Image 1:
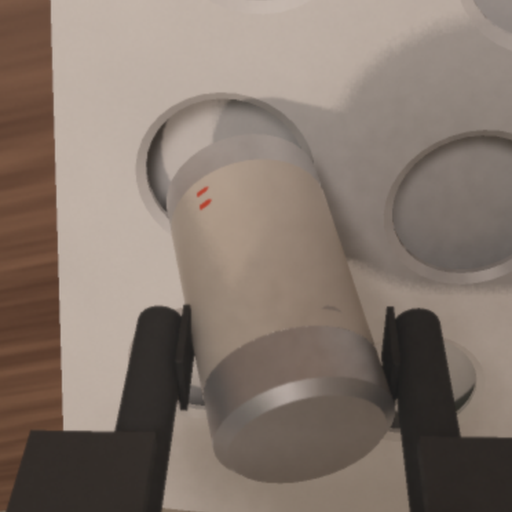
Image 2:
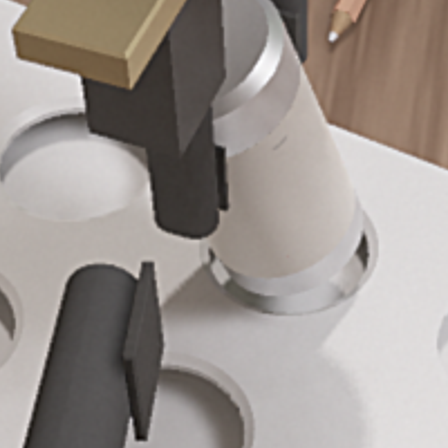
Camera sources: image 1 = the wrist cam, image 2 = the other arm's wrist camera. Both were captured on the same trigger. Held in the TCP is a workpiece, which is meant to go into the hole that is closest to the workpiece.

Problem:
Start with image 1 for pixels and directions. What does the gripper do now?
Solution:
Swing the workpiece's tail end 14° left and 11° toward the camera, pivoting on its leading end. Shift the workpiece 3.4 mm left and 2.6 mm away from the camera. Then push it straight in.
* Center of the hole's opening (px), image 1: (225, 179)
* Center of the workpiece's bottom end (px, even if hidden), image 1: (241, 189)
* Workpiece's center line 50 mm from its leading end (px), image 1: (294, 394)
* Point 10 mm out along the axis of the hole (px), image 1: (222, 204)
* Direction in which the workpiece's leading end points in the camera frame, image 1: [-0.19, -0.82, 0.54]
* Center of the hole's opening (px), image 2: (289, 245)
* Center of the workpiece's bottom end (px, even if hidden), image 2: (292, 235)
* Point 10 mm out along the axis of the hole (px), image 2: (288, 212)
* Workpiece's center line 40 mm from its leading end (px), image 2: (229, 115)
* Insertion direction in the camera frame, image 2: [-0.02, 0.56, 0.83]
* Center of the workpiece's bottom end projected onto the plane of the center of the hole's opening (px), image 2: (292, 261)
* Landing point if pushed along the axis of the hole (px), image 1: (242, 169)

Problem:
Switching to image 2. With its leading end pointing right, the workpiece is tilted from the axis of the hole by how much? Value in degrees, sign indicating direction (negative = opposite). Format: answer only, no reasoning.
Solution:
16

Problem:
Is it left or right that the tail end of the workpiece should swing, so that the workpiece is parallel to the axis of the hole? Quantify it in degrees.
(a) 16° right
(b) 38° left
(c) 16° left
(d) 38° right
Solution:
a
